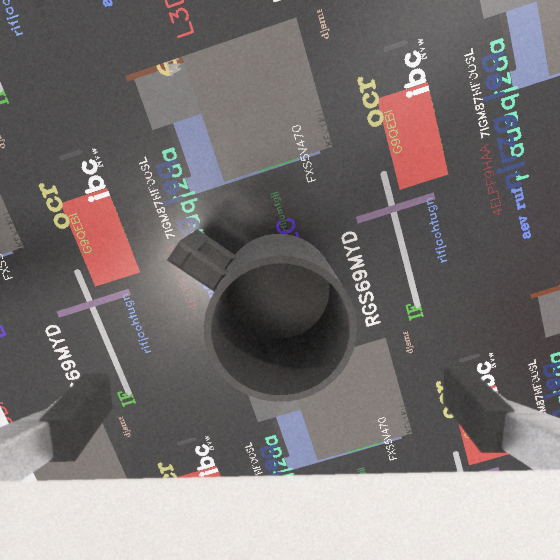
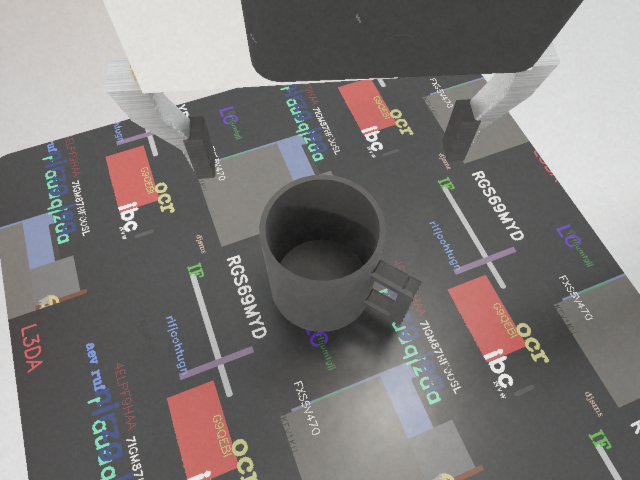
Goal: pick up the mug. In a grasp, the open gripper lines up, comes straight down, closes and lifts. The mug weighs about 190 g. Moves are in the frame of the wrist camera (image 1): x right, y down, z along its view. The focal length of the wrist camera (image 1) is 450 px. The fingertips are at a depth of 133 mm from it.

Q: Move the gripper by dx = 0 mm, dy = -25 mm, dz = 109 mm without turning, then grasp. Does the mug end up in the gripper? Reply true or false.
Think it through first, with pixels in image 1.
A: Open fingertips: (188, 293) and (370, 290)
Their height above the table: 56 mm
Way in: clear.
The fingers overlap it by 30 mm from their tips.
Width at the pads: 70 mm
Once gripped, the pads press on it about 10° from head-on.
Weight: about 190 g
Center of mass: (270, 298), 10 mm horizontally from the middle of where it's gripped
The pads can hold that.
Answer: true

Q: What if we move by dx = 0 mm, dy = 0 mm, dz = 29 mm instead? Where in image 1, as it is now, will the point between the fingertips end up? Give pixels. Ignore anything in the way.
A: (278, 368)

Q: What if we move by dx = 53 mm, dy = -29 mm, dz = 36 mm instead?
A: (418, 286)

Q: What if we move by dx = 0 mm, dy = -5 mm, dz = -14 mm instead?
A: (277, 381)

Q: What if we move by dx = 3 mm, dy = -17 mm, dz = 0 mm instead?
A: (286, 332)

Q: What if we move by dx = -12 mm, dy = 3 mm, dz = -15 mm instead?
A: (230, 414)

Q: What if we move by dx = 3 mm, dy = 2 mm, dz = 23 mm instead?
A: (285, 378)

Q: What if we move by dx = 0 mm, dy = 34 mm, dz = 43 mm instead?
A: (278, 448)
